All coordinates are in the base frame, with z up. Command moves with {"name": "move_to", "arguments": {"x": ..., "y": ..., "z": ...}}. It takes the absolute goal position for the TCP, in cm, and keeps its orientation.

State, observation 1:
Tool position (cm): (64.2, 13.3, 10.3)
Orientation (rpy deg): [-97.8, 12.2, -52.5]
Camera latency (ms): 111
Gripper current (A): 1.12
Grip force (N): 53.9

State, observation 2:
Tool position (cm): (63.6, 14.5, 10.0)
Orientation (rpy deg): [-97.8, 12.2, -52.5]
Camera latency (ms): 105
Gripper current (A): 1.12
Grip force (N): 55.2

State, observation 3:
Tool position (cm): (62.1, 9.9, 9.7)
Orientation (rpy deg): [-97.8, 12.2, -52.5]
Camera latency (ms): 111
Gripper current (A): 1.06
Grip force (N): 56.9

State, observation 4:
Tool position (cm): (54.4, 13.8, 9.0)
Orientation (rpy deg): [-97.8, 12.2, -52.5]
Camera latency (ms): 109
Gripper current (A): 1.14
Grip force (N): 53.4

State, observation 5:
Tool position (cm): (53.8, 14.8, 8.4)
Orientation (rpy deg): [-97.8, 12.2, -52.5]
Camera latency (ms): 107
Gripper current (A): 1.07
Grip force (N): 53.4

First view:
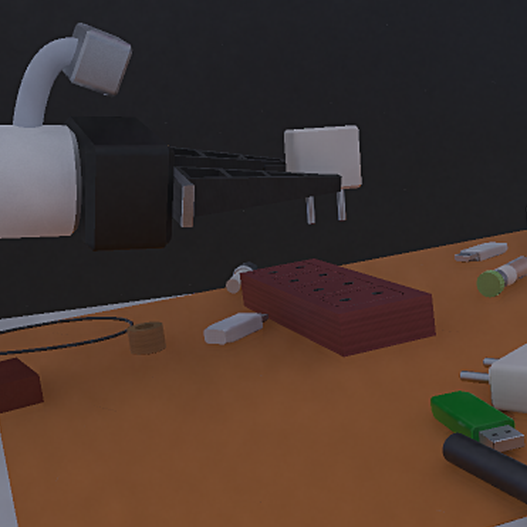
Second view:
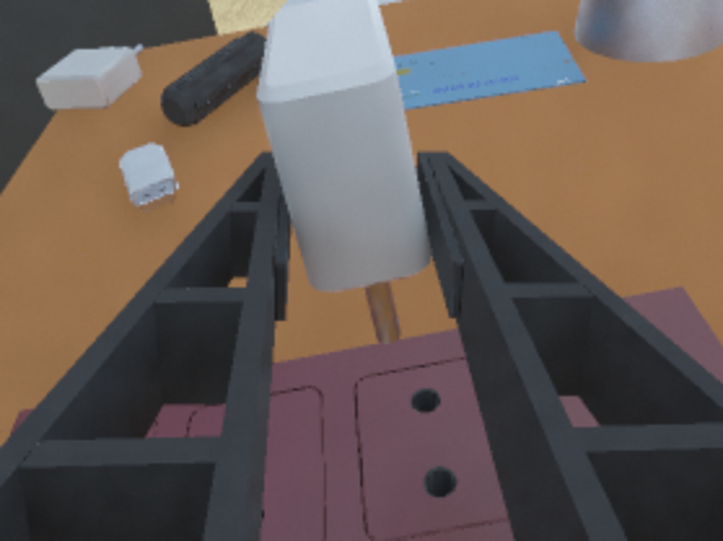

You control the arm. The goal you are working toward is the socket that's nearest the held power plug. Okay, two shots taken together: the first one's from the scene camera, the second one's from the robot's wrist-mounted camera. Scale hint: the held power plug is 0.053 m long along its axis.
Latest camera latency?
107 ms
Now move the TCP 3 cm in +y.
{"name": "move_to", "arguments": {"x": 53.8, "y": 17.8, "z": 8.4}}
